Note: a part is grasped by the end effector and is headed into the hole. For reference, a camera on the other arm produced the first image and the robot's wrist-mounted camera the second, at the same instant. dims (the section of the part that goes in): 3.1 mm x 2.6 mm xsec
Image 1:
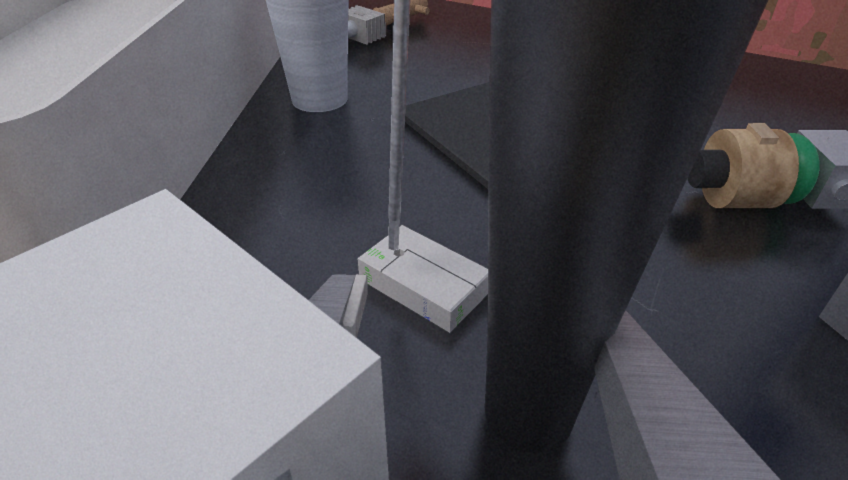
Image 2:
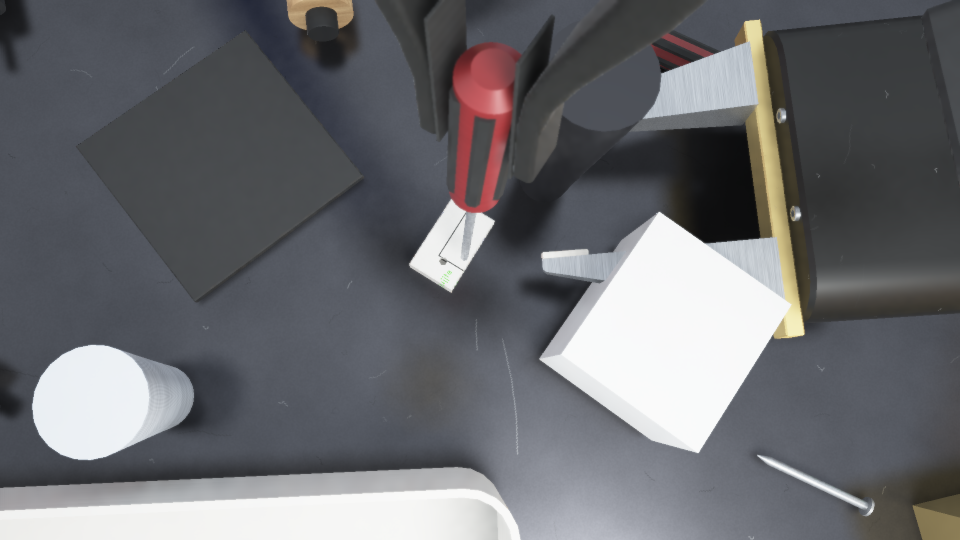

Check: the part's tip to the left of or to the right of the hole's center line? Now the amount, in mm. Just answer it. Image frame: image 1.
left, 1.5 mm

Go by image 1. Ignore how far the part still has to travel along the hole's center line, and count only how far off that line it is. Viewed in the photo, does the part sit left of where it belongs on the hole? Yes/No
Yes

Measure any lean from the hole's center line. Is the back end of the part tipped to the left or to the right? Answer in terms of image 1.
right

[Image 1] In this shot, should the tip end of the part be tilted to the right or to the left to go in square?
It should be tilted to the right.

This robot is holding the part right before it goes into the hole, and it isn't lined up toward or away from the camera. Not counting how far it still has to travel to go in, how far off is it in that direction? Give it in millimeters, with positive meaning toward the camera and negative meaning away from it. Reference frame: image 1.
+7.7 mm

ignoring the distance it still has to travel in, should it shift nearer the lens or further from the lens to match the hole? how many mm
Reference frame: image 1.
further from the lens, 7.7 mm

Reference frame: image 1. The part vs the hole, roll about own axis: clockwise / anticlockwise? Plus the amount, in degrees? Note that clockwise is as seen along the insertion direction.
Can't tell exactly from this view: probably between 2° anticlockwise and 32° anticlockwise. A closer look or another angle would help.
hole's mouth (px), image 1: (399, 252)
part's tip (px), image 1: (393, 247)
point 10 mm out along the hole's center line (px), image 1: (398, 225)
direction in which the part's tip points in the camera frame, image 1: [-0.06, 0.77, 0.64]
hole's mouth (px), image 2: (443, 261)
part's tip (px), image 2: (464, 257)
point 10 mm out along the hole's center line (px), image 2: (443, 256)
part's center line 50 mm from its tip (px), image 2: (470, 219)
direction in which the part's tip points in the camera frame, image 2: [-0.05, 0.21, 0.98]
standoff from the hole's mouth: 8.8 mm
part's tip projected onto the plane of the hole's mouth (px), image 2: (463, 261)
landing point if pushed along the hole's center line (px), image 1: (394, 271)
